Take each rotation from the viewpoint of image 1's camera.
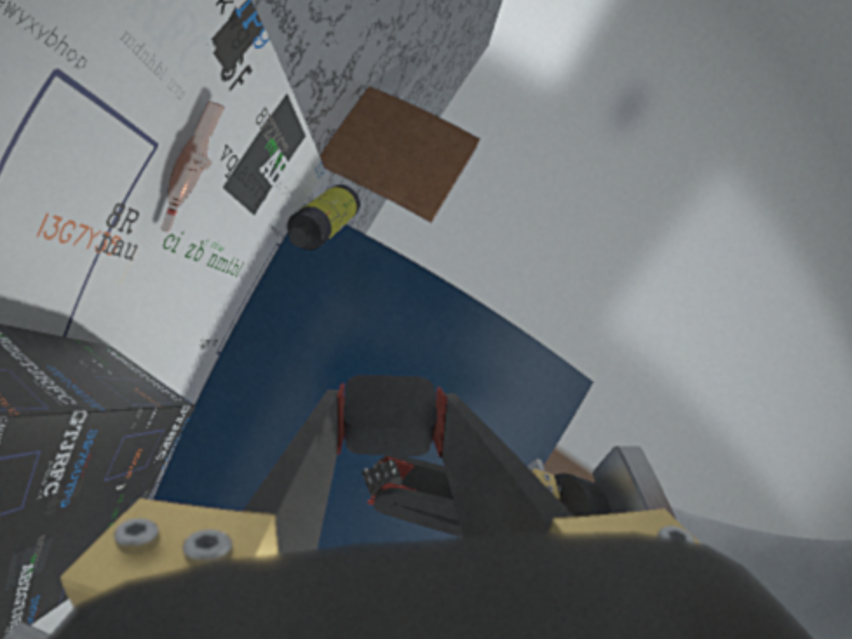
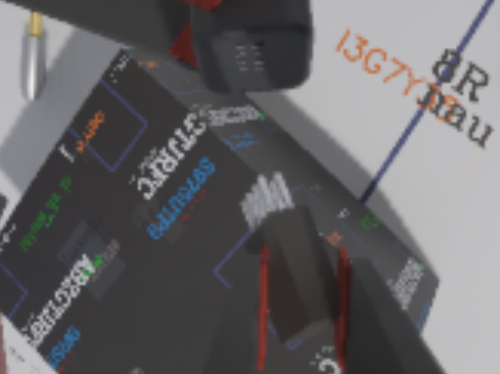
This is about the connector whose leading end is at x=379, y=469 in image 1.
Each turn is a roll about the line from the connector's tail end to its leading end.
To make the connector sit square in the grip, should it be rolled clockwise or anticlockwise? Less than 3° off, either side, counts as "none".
clockwise

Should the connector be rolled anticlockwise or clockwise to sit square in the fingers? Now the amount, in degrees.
20° clockwise
